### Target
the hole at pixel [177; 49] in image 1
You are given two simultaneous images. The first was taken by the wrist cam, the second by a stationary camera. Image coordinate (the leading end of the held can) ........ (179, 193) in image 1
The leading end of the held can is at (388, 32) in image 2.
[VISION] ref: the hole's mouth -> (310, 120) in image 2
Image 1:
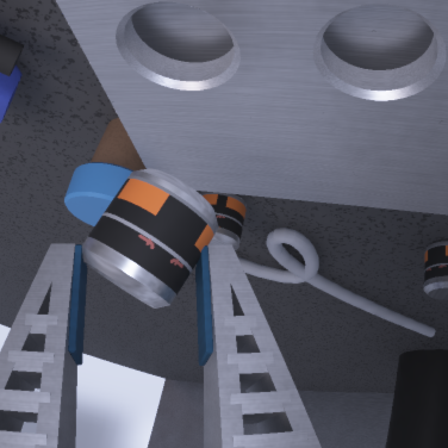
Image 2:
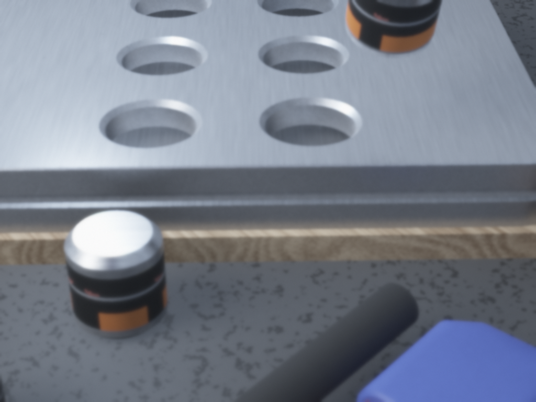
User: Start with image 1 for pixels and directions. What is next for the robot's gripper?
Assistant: Tilt the held can's rear end 18° to the right and 11° toward the viewer, pivoting on its leading end. Shift the held can 8 mm to the left and 16 mm toward the viewer. Then slide it straight in.
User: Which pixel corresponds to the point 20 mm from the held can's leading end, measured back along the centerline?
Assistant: (123, 279)
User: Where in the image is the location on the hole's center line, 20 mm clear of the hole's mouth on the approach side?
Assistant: (152, 134)
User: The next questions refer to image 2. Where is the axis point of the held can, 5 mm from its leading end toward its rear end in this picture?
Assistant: (391, 16)
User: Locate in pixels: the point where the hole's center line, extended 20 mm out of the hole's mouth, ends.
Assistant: (311, 43)
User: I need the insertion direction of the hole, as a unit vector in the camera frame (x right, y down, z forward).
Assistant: [0.01, 0.84, 0.54]
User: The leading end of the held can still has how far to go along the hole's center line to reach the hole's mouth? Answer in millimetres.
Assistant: 22 mm
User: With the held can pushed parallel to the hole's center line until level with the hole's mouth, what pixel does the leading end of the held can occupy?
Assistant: (383, 117)
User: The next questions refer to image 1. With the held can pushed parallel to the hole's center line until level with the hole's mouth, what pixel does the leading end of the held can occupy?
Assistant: (200, 106)
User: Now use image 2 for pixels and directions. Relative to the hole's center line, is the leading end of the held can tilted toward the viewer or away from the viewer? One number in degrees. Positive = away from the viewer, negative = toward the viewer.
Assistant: 20
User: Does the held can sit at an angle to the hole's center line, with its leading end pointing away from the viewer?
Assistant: Yes
